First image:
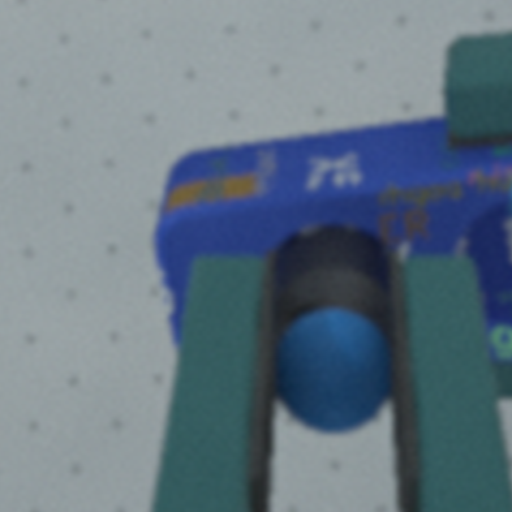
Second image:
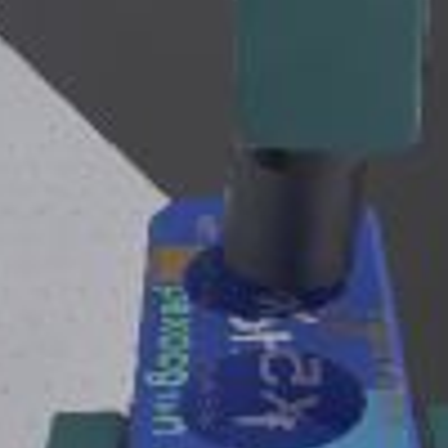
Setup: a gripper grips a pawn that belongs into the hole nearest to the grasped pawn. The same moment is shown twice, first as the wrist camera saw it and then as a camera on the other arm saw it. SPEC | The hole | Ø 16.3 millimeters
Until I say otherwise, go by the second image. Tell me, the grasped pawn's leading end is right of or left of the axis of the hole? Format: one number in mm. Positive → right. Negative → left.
2
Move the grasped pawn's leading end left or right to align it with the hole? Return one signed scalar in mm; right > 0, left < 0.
-2
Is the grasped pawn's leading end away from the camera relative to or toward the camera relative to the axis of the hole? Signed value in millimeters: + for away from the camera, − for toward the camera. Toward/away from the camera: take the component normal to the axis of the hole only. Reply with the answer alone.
0
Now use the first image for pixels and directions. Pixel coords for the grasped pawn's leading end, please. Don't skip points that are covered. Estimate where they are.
[333, 281]
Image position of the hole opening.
[333, 290]
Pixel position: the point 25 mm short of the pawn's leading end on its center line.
[333, 384]
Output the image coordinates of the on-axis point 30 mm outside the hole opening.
[333, 451]
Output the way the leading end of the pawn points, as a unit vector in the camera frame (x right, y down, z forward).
[0.04, -0.22, 0.97]
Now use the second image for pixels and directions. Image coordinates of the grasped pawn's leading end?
[287, 260]
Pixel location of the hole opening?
[265, 276]
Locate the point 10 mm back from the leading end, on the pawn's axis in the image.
[297, 167]
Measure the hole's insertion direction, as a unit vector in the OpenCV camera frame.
[0.03, 0.91, 0.42]
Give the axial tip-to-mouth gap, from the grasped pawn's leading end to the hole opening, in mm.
2 mm
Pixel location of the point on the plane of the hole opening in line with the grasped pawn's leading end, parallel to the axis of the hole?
[287, 277]
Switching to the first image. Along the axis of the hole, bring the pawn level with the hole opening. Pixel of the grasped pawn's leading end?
[333, 273]
